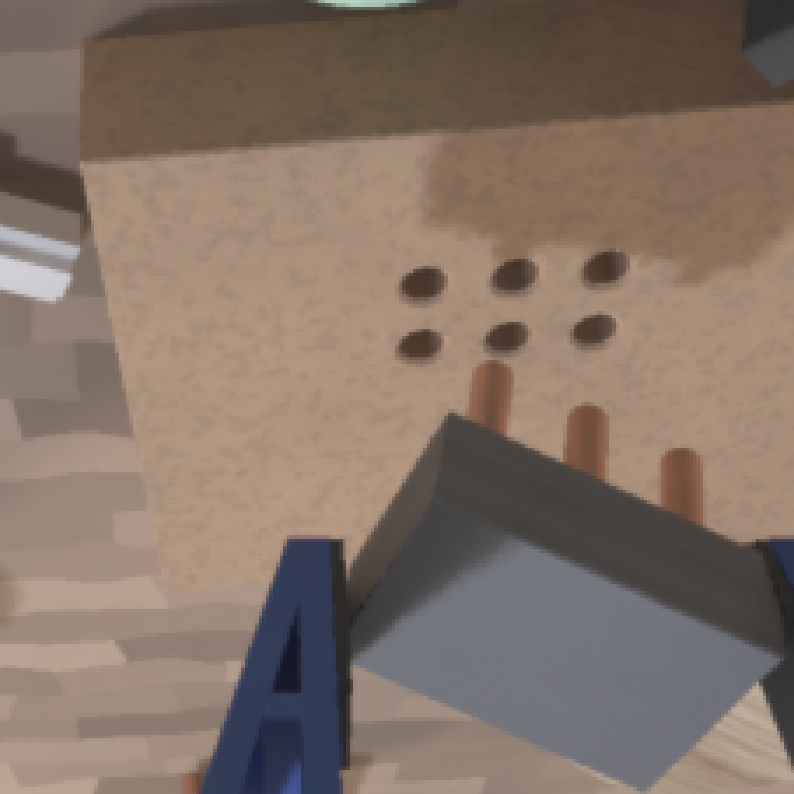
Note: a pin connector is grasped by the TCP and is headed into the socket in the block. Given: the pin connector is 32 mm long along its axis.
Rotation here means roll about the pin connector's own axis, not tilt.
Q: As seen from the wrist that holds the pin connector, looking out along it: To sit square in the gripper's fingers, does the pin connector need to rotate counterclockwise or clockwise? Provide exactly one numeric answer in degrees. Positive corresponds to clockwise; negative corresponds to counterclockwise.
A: -22

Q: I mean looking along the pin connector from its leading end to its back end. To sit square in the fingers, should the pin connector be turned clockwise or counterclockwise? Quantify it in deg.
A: 22° clockwise

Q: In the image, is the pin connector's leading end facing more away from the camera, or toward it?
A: away

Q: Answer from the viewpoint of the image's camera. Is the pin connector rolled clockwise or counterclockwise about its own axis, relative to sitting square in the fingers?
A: clockwise
